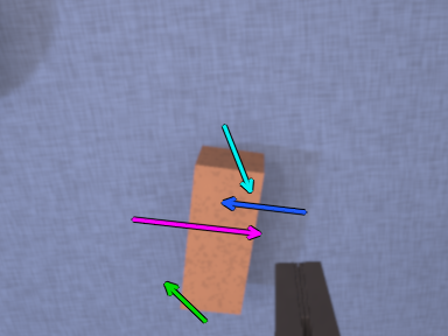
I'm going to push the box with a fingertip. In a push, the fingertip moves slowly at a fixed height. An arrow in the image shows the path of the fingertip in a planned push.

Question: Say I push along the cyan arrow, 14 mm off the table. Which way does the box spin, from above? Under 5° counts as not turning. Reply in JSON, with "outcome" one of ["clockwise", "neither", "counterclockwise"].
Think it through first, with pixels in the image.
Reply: The push goes from (224, 126) to (250, 190).
In the image, it goes mostly down.
The center of mass is at (221, 231).
The push's line passes right of the center of mass.
Pushing down, right of the center of mass, turns it clockwise.
Answer: {"outcome": "clockwise"}
